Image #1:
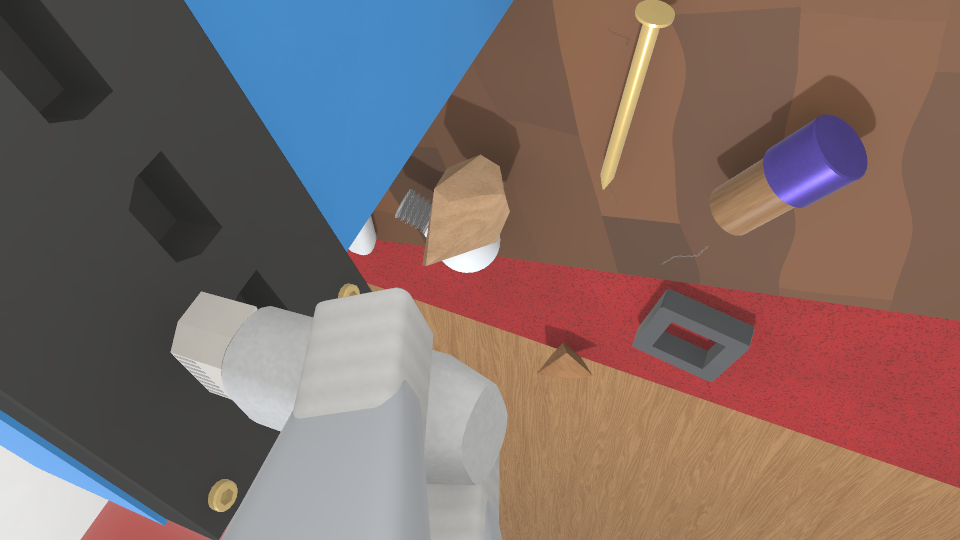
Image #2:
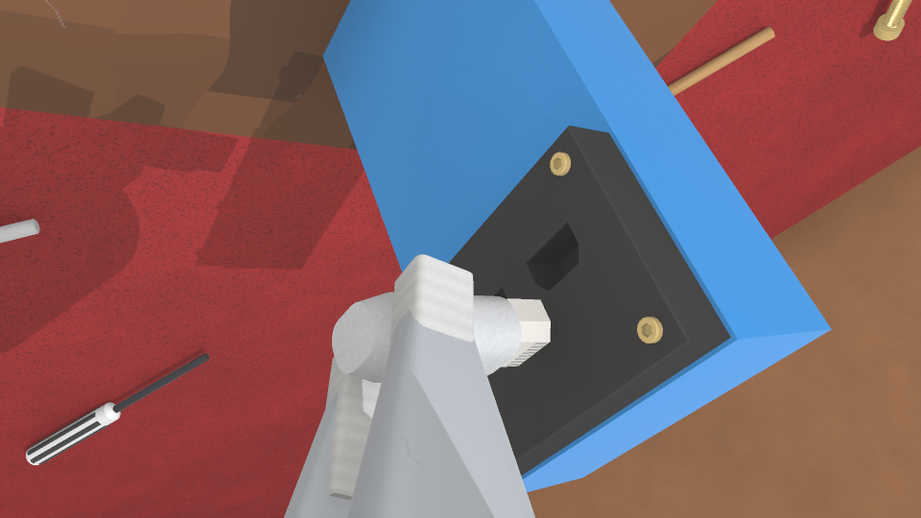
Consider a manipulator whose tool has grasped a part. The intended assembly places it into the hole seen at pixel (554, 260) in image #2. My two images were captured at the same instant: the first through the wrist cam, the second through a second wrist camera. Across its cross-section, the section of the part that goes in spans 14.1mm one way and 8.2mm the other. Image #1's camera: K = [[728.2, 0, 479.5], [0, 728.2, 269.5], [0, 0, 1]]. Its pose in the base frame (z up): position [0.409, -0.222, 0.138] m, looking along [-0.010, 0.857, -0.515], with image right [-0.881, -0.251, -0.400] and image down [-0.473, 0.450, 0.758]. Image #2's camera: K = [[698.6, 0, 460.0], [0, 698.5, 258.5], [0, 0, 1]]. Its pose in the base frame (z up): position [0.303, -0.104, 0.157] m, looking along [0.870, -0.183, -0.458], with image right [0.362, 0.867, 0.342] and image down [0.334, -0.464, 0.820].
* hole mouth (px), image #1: (264, 320)
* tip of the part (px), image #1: (207, 346)
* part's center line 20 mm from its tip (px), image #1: (329, 385)
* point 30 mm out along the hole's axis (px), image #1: (425, 357)
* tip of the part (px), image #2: (526, 335)
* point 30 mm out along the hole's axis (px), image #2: (434, 258)
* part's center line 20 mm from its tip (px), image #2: (452, 336)
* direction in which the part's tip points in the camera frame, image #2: [0.74, 0.07, 0.67]
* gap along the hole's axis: 5.4 mm
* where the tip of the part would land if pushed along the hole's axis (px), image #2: (546, 334)
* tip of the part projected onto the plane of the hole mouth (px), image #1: (180, 339)

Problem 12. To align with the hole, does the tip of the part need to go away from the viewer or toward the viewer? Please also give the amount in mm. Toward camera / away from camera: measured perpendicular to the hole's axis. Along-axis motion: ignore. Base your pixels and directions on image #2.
3.3 mm toward

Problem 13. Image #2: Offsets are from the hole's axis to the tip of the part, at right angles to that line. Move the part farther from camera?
No

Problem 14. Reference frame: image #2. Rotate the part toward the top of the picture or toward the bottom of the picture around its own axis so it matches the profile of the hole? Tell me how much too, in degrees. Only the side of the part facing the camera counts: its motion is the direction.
0°

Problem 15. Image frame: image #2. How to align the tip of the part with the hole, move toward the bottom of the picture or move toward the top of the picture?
up

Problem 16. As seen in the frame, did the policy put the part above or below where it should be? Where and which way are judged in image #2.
Below

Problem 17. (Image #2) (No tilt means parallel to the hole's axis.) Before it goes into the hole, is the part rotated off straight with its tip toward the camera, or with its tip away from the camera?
It's rotated with its tip away from the camera.

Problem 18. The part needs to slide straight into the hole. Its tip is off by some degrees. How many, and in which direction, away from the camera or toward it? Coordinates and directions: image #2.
4 degrees, away from the camera.

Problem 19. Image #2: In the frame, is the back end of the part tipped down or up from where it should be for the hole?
up

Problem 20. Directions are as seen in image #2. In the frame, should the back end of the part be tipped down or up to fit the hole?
down

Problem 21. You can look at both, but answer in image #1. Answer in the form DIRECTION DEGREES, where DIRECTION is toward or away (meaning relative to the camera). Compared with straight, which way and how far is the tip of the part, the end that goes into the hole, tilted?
toward 5

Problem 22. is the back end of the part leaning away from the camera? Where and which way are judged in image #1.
yes

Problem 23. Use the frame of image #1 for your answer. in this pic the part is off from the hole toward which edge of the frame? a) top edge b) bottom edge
b
